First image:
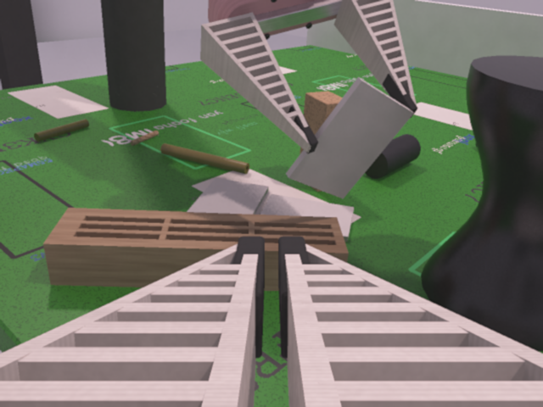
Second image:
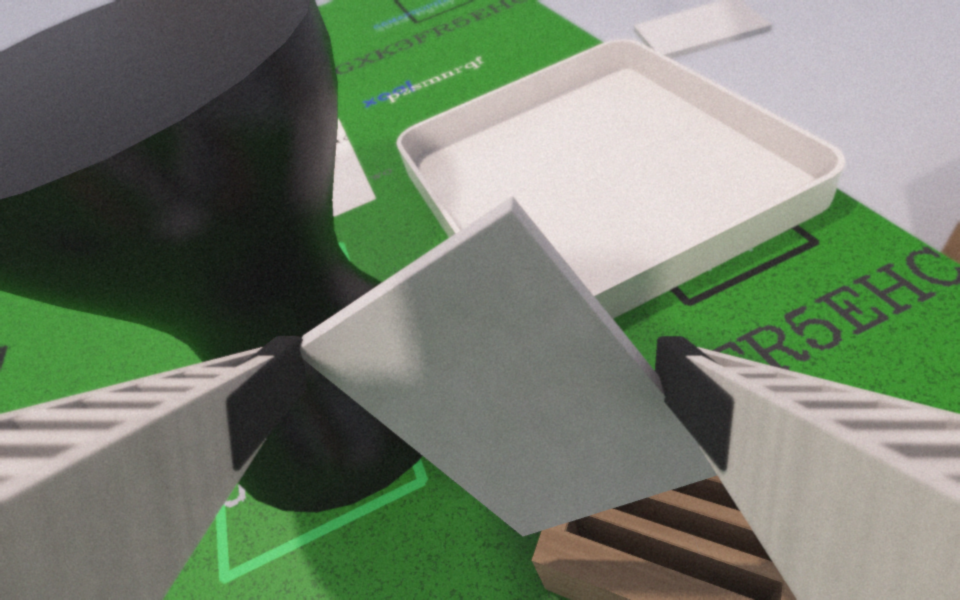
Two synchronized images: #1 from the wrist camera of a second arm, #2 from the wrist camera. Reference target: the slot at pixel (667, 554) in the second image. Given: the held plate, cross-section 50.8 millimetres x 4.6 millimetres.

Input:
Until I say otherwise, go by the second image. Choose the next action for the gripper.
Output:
Swing the held plate's tail end 29° right and 8° towards the camera, pivoting on its lower end. Turn it 23° clockwise, as seen from its tail end. Shift the held plate 12.4 mm right and 1.8 mm towards the camera. Then guide it straight in.
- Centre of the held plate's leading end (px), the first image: [315, 186]
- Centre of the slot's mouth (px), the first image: [293, 225]
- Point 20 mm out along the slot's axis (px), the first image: [295, 199]
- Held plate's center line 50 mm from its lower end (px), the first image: [363, 126]
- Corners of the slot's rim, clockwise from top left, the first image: [254, 221], [330, 224], [331, 228], [254, 226]
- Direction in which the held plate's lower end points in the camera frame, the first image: [-0.56, 0.74, 0.39]
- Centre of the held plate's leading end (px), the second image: [615, 498]
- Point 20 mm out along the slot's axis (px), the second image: [671, 528]
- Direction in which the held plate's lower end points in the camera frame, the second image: [0.62, 0.66, 0.42]
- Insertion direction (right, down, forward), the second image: [0.21, 0.64, 0.74]
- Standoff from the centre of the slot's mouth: 29.2 mm
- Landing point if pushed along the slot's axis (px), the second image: [618, 539]
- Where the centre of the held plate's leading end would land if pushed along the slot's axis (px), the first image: [311, 225]
